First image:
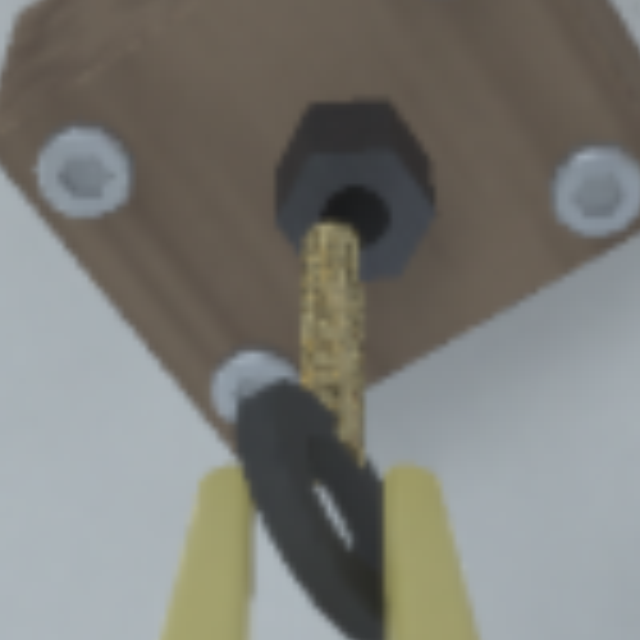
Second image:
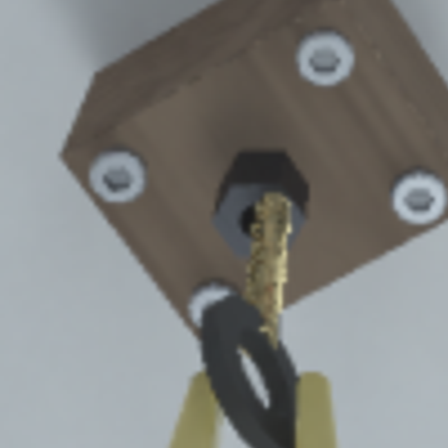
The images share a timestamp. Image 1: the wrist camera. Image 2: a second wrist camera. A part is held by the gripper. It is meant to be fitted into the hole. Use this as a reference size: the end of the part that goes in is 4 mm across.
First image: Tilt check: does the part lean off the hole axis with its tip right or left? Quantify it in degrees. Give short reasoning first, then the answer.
Tip at [330, 246]
30 mm back along its center line: [332, 483]
If it were straight, that would be at [337, 483]
The difference has a component of 5.1 px left
At about 17.28 px/mm, that's 5.1 / 17.28 = 0.3 mm
Its back end leans asin(0.3 / 30) = 1° that way, so its tip points right
So: right, 1°
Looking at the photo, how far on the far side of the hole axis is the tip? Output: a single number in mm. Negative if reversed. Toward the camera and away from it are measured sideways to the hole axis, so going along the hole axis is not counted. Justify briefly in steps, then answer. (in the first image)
The first image: tip at [330, 246], hole at [355, 218]
The second image: tip at [273, 207], hole at [258, 221]
Let g be the gap along the axis, d the offset away from the first image's camera, and s the offset to the right in the first image
s ≈ -1.8 mm
In the first image it looks 1.8 mm out along the axis: 0.44 g + 0.9 d + 0.01 s = 1.8
In the second image it looks -1.9 mm out along the axis: 0.5 g - 0.86 d + 0.14 s = -1.9
Solving: g = 0.1 mm, d = 2.0 mm
So: 2.0
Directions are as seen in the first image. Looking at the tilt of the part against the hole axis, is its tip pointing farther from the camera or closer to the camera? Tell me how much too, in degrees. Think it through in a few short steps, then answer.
Tip at [330, 246]
30 mm back along its center line: [332, 483]
If it were straight, that would be at [337, 483]
The difference has a component of 0.5 px closer to the camera
At about 14.47 px/mm, that's 0.5 / 14.47 = 0.0 mm
Its back end leans asin(0.0 / 30) = 0° that way
So: 0°
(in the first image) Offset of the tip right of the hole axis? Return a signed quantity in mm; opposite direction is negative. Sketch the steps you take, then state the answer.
Tip at [330, 246], hole at [355, 218]
Gap along the axis ≈ 0.2 mm
Pushed straight in, it lands at [330, 245]
Its miss has a component of 25.9 px left
Scale that way ≈ 14.49 px/mm
Offset = 25.9 / 14.49 = 1.8 mm
So: -1.8
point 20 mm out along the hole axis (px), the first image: [363, 364]
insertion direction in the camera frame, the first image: [-0.01, -0.58, 0.81]
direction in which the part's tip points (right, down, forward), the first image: [0.00, -0.58, 0.81]
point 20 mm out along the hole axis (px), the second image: [244, 317]
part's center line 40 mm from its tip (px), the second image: [249, 423]
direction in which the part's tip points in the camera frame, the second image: [0.00, -0.31, 0.95]
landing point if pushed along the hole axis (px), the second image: [273, 206]
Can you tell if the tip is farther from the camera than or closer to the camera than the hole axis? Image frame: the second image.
closer
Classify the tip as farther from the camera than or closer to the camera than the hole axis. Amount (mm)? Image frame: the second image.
closer, 2.2 mm
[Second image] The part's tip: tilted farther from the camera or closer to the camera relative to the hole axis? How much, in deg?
0°
